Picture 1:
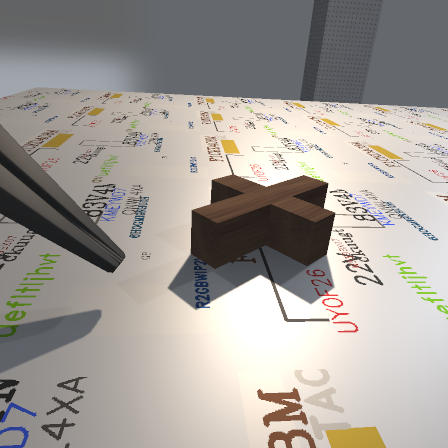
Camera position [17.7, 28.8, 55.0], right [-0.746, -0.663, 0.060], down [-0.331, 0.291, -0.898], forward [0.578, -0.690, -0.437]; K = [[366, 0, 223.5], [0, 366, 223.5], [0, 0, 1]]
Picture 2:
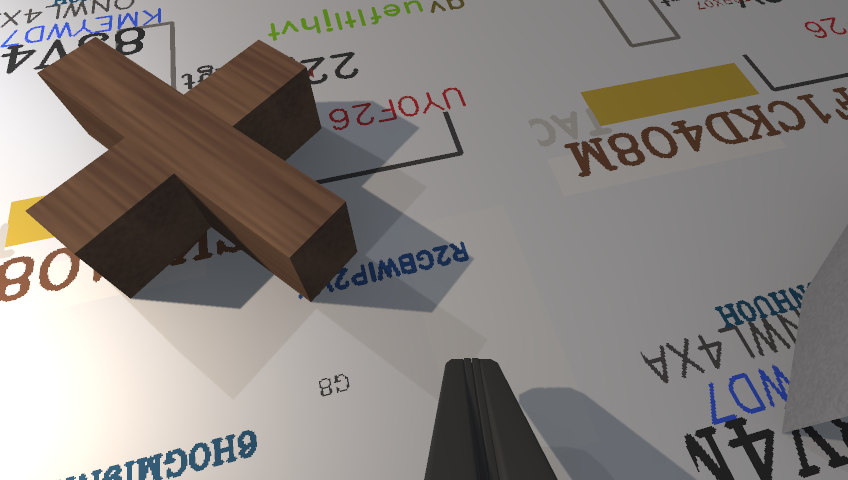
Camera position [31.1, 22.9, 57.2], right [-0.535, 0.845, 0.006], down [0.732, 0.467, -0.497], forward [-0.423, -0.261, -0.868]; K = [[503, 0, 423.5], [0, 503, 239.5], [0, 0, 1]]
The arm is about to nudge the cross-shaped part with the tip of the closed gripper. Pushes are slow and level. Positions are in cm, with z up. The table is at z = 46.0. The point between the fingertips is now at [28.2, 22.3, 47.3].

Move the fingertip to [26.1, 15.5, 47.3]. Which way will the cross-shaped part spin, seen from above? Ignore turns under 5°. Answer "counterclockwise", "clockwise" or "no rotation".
counterclockwise
